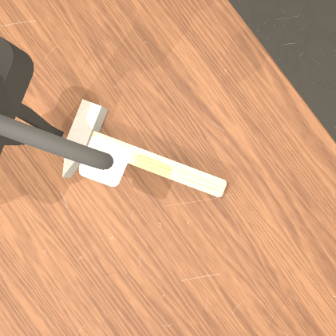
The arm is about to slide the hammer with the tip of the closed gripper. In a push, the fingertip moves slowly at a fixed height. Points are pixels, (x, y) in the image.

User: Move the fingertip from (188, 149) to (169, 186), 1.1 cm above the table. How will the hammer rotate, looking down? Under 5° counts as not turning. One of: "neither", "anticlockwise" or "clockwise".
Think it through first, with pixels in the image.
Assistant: In the image, it goes mostly down.
The center of mass is at (91, 137).
The push's line passes right of the center of mass.
Pushing down, right of the center of mass, turns it clockwise.
Answer: clockwise
